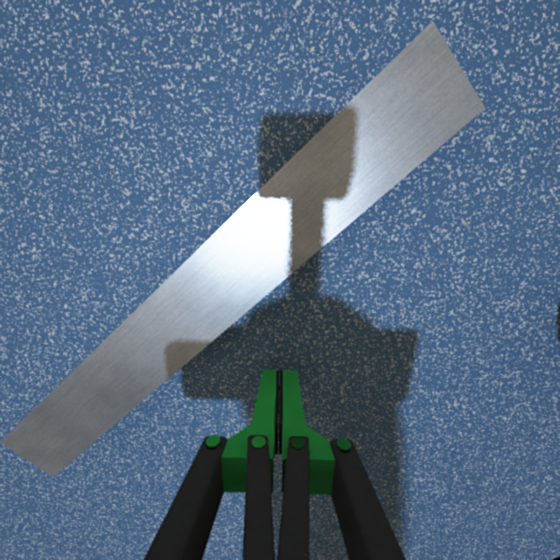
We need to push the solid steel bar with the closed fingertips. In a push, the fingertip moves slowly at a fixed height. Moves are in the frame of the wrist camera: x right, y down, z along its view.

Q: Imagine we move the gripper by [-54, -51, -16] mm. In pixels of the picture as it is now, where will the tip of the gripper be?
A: [155, 279]

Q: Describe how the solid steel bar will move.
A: It slides, and turns clockwise by about 20° (seen from above).

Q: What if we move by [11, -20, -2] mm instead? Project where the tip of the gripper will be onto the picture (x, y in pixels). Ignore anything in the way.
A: [301, 344]

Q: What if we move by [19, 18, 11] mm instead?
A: [314, 409]

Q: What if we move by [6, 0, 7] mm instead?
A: [290, 378]
